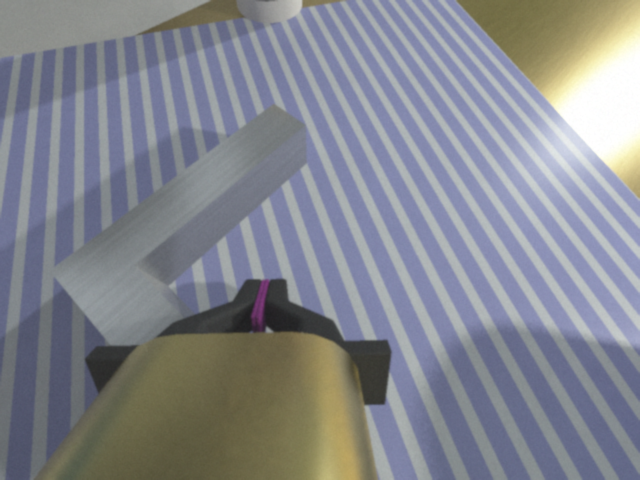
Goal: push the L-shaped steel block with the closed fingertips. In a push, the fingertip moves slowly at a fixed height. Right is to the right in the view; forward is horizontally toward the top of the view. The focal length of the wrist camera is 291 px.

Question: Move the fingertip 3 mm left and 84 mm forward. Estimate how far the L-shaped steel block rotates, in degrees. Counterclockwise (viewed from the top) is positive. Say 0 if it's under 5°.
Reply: 12

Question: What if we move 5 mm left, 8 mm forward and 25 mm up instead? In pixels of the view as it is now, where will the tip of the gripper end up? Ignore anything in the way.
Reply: (245, 256)
